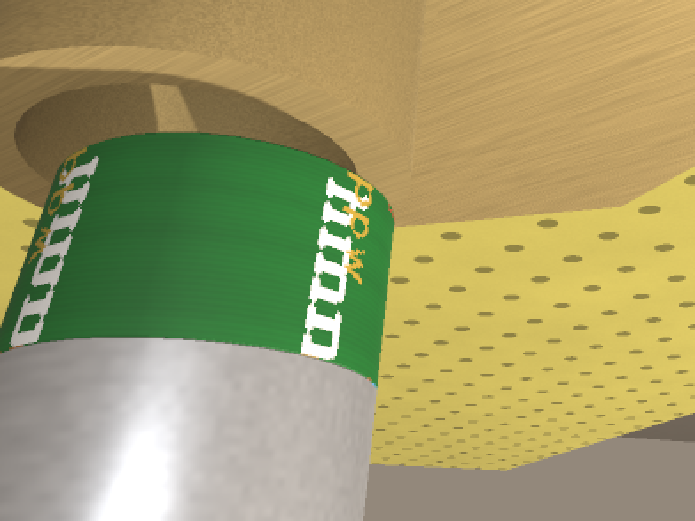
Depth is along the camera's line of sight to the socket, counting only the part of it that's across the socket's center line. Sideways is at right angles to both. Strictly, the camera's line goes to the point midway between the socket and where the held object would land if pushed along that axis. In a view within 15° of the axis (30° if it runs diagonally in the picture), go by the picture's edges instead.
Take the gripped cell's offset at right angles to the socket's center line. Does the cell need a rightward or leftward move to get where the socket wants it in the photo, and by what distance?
Leftward, 5 mm
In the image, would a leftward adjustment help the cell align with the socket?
Yes
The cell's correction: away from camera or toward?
Away from the camera.
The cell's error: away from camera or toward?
Toward the camera.
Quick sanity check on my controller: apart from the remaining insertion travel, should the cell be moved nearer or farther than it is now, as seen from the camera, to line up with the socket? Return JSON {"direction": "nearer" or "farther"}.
{"direction": "farther"}
